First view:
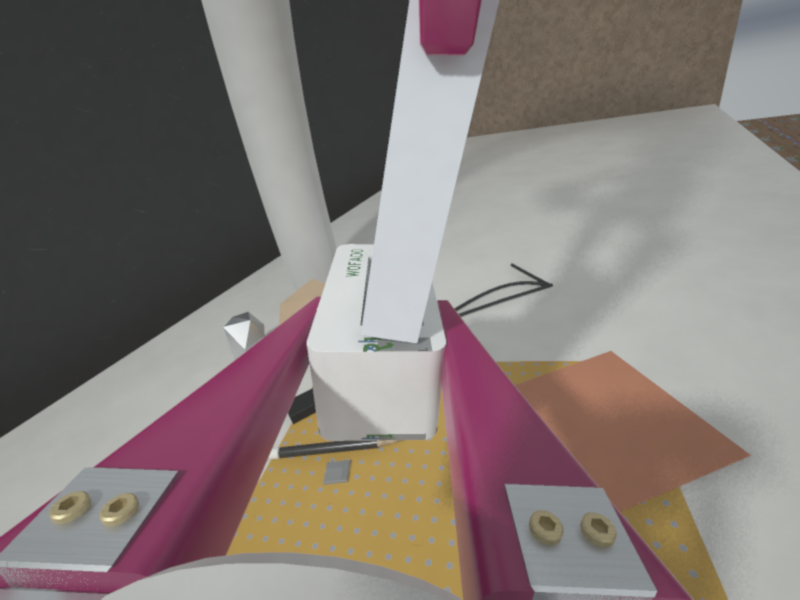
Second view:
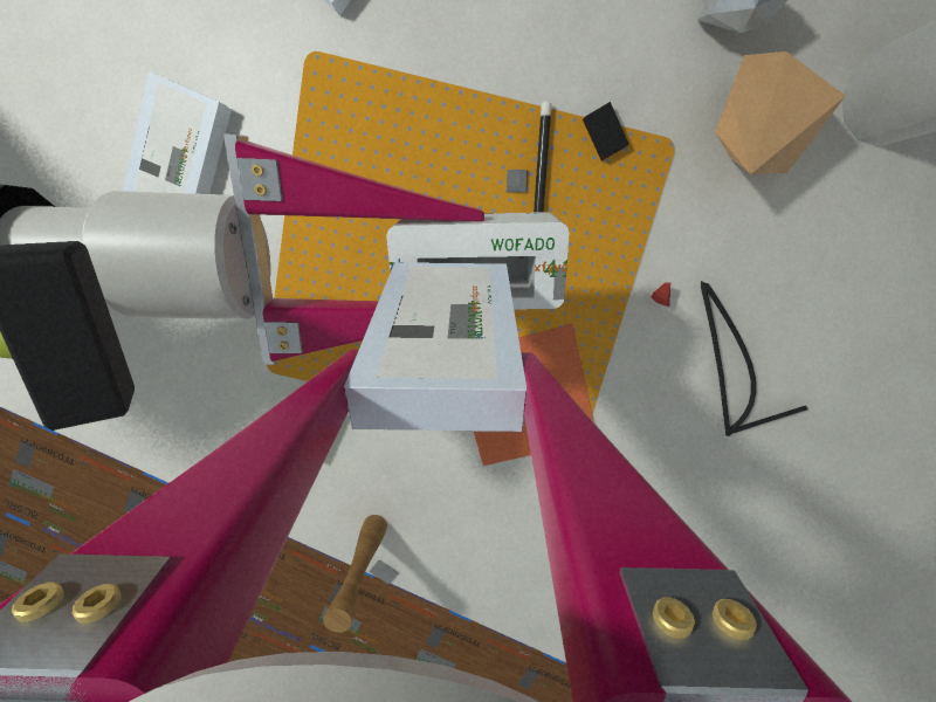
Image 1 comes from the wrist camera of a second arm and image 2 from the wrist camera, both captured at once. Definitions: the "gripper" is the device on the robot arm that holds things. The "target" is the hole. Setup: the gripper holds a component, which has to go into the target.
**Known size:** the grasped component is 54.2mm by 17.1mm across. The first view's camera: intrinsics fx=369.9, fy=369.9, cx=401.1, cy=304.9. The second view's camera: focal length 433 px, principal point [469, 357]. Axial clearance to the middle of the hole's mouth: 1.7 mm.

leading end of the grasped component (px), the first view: [391, 297]
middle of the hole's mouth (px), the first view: [391, 285]
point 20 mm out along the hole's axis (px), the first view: [391, 237]
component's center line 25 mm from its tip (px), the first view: [403, 231]
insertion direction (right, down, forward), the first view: [-0.02, 0.86, 0.51]
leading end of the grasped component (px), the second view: [450, 279]
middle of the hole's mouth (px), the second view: [476, 278]
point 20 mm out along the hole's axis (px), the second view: [476, 289]
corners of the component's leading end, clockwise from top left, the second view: [394, 262], [506, 263], [504, 295], [397, 294]
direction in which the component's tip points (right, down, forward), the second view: [0.01, -0.56, 0.83]
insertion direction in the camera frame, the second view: [0.02, -0.42, 0.91]
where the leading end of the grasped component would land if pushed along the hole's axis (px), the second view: [450, 278]
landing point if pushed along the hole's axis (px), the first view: [391, 301]
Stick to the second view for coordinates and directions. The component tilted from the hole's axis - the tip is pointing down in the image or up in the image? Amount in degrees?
9° up
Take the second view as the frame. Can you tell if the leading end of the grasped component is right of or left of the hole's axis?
left
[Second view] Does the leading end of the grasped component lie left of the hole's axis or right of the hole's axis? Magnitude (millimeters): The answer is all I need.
13 mm left
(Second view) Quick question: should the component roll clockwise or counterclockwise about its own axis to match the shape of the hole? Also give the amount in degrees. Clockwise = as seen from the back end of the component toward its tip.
2° counterclockwise
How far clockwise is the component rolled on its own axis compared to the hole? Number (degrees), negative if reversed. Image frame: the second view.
2
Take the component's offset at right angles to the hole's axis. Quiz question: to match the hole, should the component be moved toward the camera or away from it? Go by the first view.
Away from it
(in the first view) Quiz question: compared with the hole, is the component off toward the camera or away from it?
Toward it
